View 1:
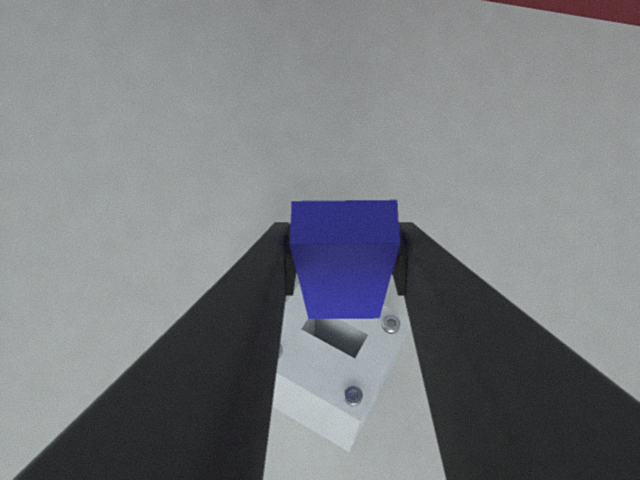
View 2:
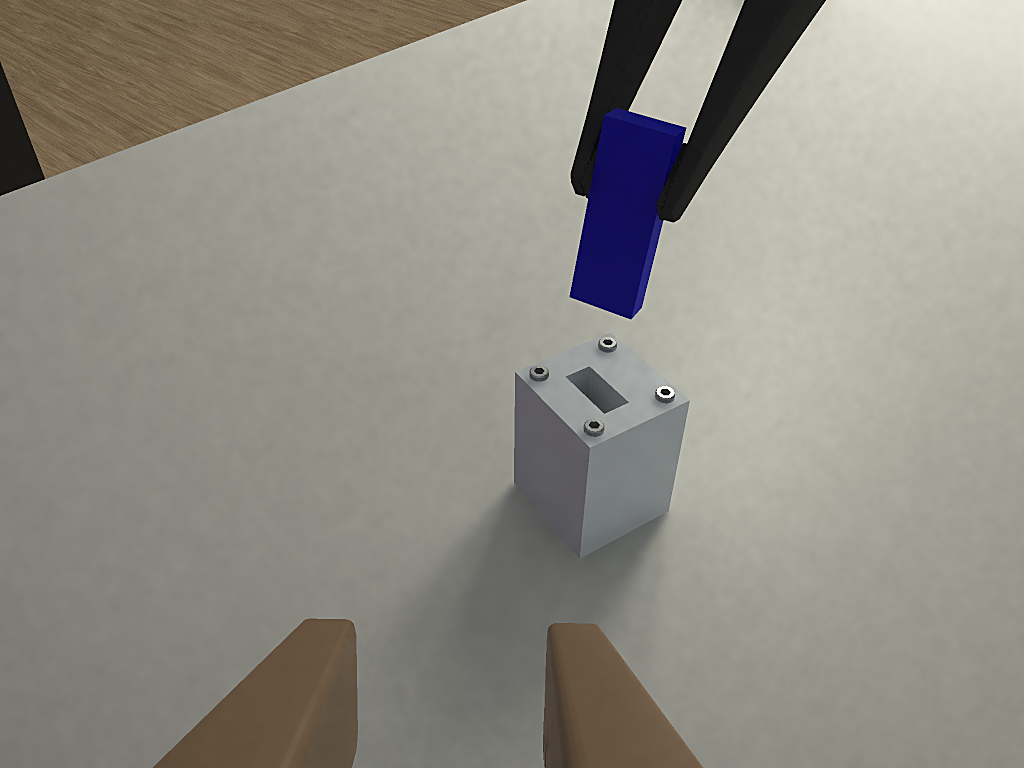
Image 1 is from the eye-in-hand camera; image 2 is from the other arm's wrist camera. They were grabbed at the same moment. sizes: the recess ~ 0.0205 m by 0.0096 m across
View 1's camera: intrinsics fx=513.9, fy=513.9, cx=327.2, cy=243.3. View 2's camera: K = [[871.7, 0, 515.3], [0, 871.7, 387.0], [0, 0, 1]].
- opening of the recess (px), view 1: [334, 332]
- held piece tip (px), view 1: [343, 303]
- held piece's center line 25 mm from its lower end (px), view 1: [343, 274]
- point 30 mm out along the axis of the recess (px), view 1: [339, 291]
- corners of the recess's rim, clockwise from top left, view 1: [315, 306], [368, 334], [355, 358], [300, 329]
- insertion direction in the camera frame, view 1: [-0.03, 0.52, 0.85]
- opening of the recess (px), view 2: [596, 389]
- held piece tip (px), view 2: [605, 302]
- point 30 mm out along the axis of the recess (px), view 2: [604, 312]
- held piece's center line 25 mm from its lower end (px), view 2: [622, 224]
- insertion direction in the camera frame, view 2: [-0.01, 0.75, 0.66]
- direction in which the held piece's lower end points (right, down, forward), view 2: [-0.13, 0.81, 0.57]
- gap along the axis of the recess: 31 mm
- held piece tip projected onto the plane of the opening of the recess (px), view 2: [598, 381]
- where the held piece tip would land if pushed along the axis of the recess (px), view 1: [338, 342]
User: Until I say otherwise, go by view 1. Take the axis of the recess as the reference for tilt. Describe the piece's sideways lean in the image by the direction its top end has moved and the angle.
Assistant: Left, 2°
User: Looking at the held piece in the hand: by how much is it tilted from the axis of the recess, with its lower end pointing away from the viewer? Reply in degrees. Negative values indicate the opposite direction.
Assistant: 9
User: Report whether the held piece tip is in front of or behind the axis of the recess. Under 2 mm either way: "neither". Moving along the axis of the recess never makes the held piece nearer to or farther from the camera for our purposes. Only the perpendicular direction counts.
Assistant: in front
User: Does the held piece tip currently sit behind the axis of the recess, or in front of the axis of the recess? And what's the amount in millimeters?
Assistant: in front, 4 mm
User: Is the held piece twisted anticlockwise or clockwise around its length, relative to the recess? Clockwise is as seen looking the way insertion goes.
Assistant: anticlockwise
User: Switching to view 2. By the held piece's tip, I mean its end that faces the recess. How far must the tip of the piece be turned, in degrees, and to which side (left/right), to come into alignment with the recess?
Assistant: 6 degrees, right
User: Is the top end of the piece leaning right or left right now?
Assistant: Right
